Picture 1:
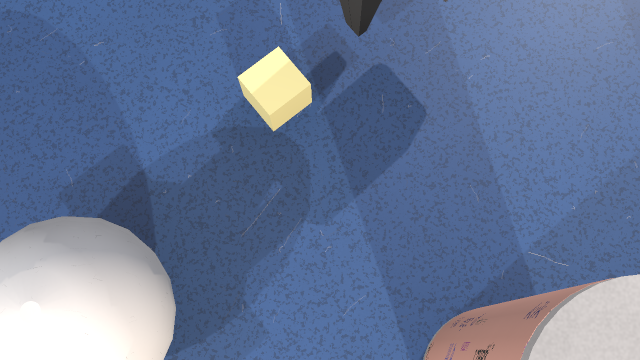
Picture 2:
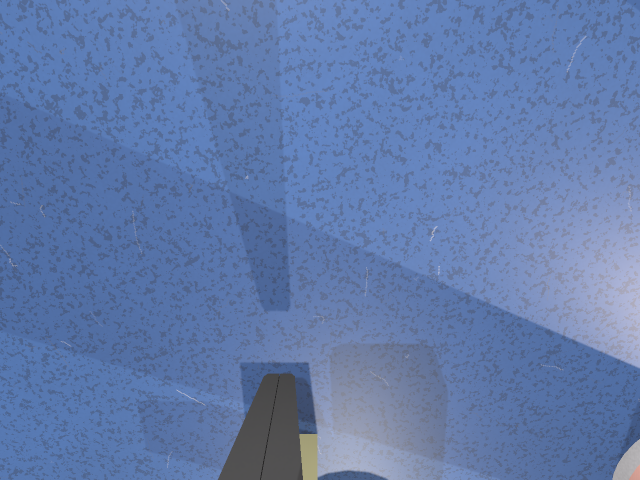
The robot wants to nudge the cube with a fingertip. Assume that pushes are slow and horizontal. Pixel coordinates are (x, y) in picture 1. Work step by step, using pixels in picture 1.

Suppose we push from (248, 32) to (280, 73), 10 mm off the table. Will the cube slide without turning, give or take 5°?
Center of mass: (276, 90)
Looking along the push, its line passes 6 mm left of the center of mass.
Pushing on the left turns it clockwise.
Answer: No
